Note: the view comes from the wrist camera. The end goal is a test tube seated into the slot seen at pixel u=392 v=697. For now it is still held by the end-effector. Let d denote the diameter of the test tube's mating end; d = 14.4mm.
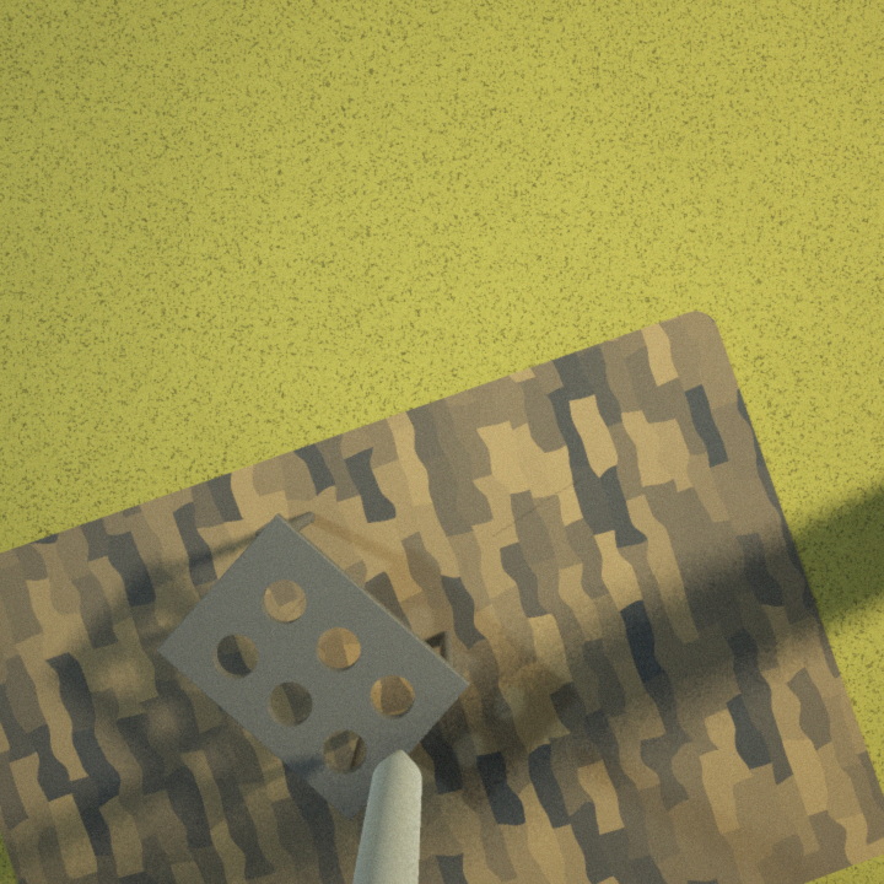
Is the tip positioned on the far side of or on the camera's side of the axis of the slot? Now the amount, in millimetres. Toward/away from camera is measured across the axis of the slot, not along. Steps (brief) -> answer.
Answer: Tip at (399, 755), slot at (392, 697)
Gap along the axis ≈ 20.8 mm
Pushed straight in, it lands at (403, 721)
Its miss has a component of 22.4 px away from the camera
Scale that way ≈ 2.88 px/mm
Offset = 22.4 / 2.88 = 7.8 mm
Answer: Far side, 7.8 mm
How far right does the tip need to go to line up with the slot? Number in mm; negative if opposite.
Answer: -5.3
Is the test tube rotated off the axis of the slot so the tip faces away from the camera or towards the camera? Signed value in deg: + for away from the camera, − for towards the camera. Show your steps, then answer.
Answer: If it were straight, the test tube would be seen about 30° from end-on
It's seen about 30° from end-on
Its rear end leans 30 - 30 = 0°
Answer: 0
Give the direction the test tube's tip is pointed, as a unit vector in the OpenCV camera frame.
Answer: [-0.02, 0.01, 1.00]
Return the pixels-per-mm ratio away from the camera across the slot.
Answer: 2.9
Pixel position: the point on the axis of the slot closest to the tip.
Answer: (386, 728)
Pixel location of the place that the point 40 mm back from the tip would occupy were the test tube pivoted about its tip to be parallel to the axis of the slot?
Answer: (388, 850)
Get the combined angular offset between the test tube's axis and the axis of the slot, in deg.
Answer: 0°
